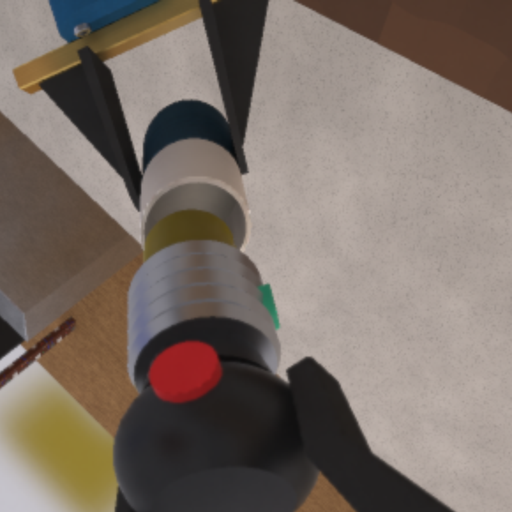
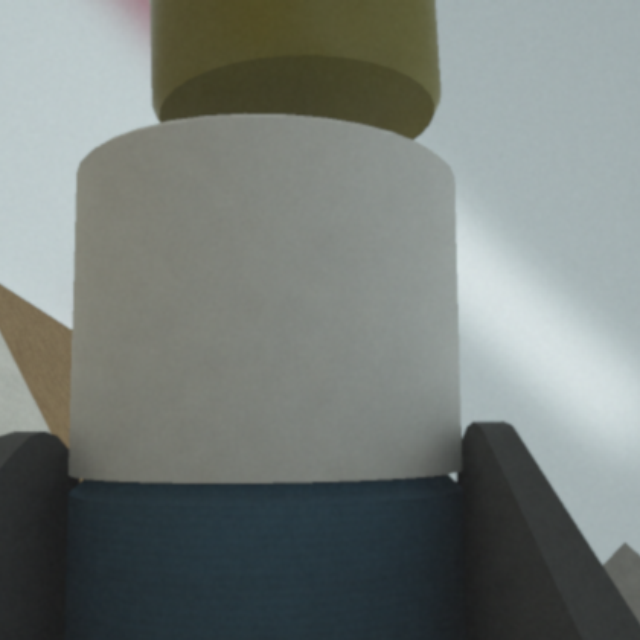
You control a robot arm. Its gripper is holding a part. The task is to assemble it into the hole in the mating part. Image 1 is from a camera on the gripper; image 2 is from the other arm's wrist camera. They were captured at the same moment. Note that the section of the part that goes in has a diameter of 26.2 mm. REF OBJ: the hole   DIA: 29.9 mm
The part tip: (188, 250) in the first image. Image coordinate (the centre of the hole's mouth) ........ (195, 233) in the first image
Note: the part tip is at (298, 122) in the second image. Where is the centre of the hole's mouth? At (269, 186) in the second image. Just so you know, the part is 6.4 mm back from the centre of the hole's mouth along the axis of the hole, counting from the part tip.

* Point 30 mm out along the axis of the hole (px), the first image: (200, 295)
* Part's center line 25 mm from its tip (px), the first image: (195, 304)
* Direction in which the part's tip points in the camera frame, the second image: [0.04, 0.99, -0.11]
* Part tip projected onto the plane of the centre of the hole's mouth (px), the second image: (298, 190)
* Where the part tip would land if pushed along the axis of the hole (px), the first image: (187, 238)

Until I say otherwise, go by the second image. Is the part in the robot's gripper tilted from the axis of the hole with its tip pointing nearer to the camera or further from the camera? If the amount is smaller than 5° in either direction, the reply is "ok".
ok

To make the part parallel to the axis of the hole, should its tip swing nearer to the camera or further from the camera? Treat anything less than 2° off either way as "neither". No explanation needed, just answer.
neither

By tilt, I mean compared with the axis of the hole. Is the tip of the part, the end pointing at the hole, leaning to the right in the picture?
Yes
